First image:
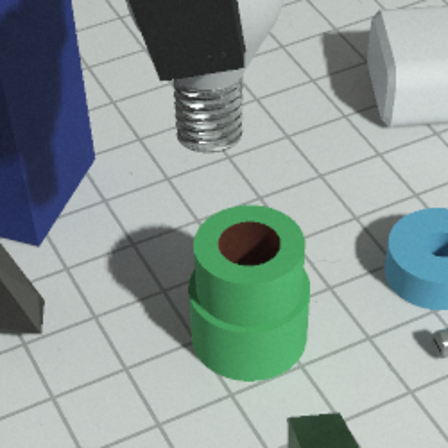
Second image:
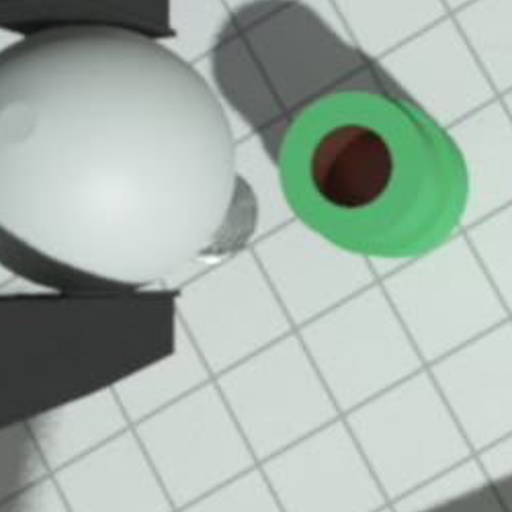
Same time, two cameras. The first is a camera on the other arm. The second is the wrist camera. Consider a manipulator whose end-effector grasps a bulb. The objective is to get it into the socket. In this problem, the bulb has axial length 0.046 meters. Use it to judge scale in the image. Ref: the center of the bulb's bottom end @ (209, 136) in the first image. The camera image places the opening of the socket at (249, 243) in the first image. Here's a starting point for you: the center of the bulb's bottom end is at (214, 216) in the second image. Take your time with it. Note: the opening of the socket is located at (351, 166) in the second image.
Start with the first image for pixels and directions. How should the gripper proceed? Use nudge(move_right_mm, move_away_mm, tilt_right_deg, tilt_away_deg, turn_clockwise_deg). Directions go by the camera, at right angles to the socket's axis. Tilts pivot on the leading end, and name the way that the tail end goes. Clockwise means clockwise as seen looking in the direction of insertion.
nudge(8.4, 11.5, 0, -7, 0)
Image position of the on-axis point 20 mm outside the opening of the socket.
(249, 178)
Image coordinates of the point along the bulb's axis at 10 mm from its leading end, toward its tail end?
(208, 90)
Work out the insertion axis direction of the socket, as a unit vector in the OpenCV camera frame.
[0.02, 0.55, 0.84]
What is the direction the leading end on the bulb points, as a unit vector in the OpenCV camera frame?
[0.02, 0.65, 0.76]
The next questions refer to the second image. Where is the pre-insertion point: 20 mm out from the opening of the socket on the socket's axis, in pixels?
(316, 151)
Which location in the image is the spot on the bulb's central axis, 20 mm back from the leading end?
(146, 184)
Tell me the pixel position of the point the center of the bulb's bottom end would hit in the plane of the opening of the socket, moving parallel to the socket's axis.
(309, 232)
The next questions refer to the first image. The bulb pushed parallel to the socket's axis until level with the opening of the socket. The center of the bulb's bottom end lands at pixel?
(215, 278)
